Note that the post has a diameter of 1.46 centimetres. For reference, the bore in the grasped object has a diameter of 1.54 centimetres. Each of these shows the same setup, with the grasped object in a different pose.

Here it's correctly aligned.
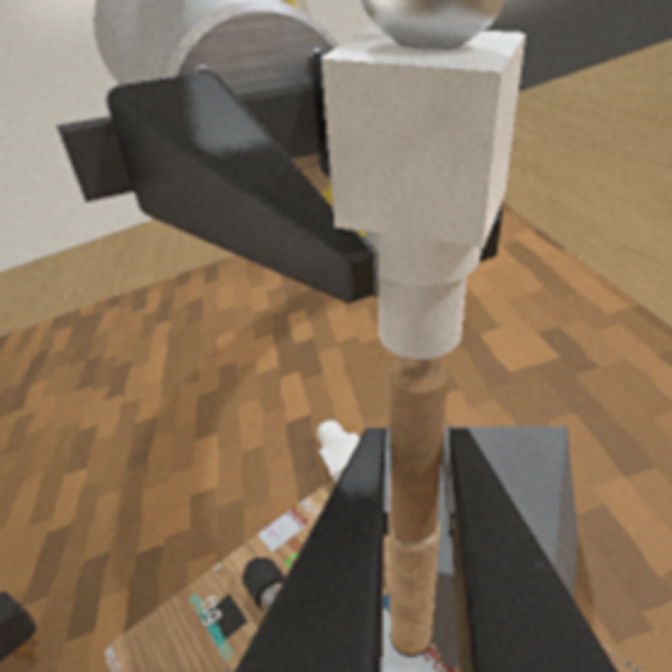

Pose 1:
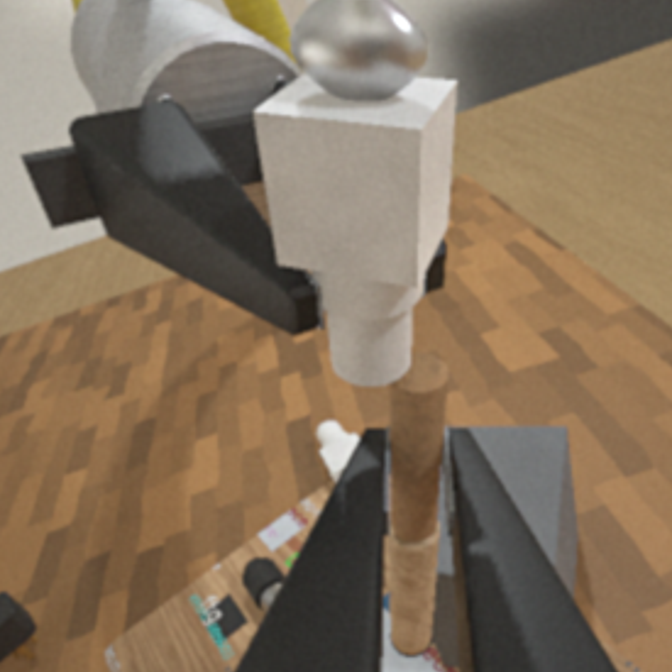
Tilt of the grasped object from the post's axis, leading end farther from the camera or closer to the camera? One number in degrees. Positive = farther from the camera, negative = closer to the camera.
1
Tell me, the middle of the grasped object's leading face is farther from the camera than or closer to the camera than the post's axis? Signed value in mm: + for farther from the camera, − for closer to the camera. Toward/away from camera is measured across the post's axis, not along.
-1.1
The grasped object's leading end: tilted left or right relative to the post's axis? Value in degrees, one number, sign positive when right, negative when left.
0
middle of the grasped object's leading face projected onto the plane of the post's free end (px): [371, 369]

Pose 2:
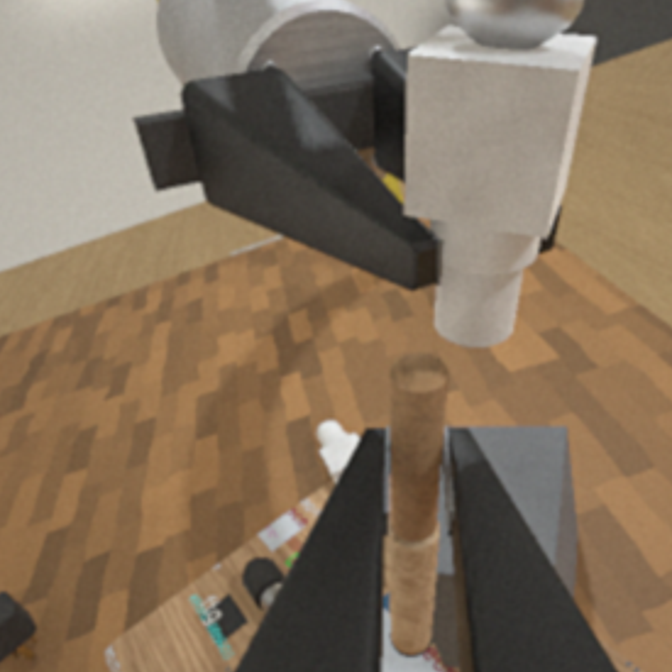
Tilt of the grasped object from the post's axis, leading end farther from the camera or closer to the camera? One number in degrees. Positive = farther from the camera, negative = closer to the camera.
-1
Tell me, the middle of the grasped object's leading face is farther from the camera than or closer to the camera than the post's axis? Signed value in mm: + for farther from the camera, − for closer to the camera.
7.3
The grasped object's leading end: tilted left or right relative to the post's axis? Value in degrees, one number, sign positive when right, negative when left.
-1
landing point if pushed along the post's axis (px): [470, 350]

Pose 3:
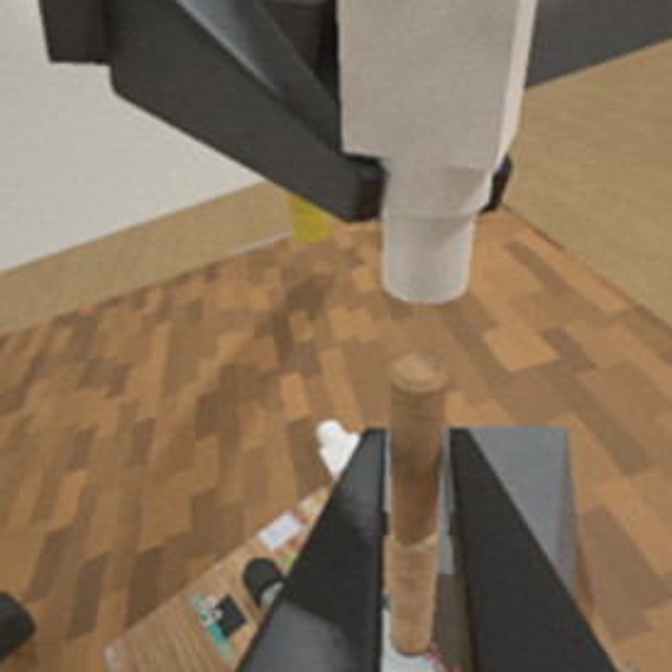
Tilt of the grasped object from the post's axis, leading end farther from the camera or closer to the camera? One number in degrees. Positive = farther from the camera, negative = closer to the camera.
-2
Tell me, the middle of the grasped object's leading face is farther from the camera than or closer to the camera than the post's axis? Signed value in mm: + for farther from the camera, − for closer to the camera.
4.8
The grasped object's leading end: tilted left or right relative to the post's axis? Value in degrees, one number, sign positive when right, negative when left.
-2
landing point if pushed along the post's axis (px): [422, 353]

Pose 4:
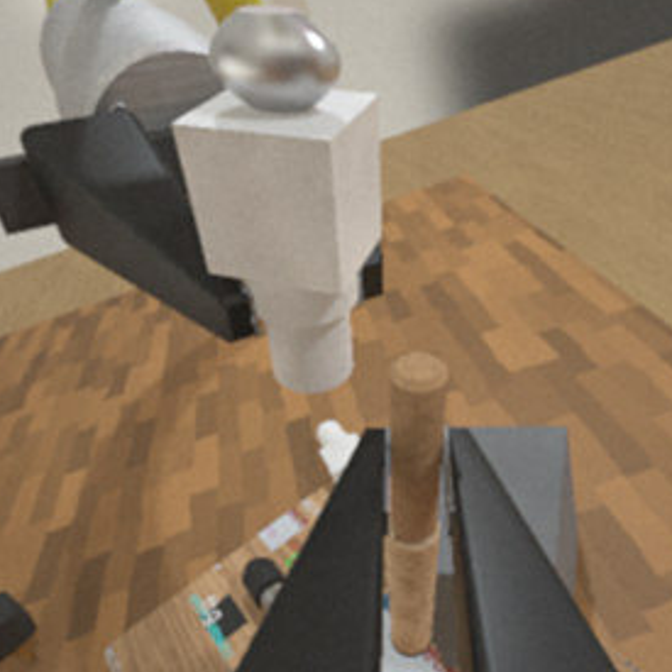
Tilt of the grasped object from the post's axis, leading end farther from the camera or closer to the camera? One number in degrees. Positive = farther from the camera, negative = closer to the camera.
0
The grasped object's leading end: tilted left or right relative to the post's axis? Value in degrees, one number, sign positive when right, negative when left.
0
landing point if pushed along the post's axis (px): [313, 369]

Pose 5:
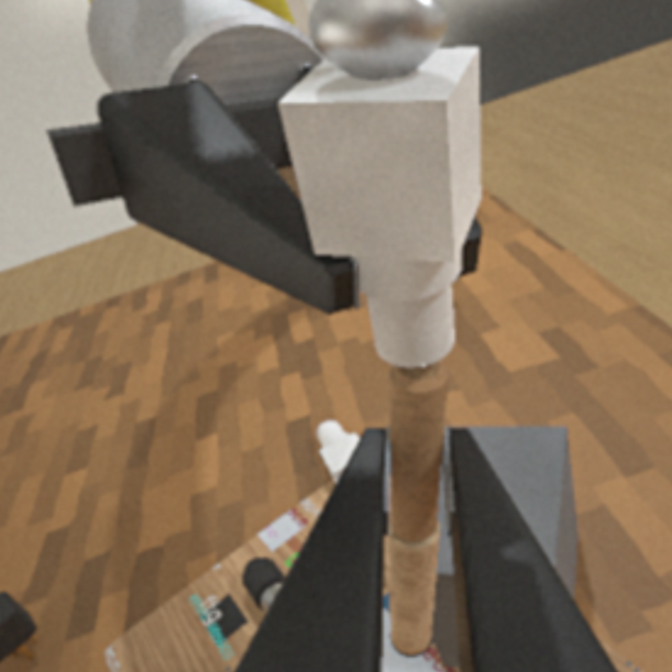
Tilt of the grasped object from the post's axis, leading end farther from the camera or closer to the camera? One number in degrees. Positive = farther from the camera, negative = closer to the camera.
3
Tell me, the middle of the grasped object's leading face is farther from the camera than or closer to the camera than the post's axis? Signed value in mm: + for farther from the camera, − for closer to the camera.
2.0
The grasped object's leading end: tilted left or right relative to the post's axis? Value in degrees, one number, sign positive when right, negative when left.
6
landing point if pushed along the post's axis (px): [414, 360]

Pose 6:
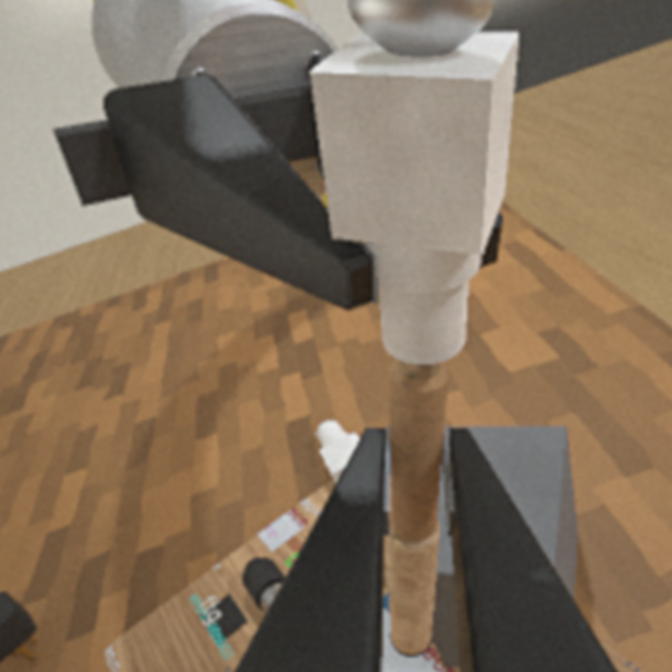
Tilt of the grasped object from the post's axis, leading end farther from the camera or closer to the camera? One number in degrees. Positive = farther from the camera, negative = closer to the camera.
2
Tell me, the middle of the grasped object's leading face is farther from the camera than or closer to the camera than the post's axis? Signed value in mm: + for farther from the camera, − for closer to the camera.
-1.4
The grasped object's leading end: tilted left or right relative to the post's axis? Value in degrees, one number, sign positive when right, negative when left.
2
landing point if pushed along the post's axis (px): [422, 369]
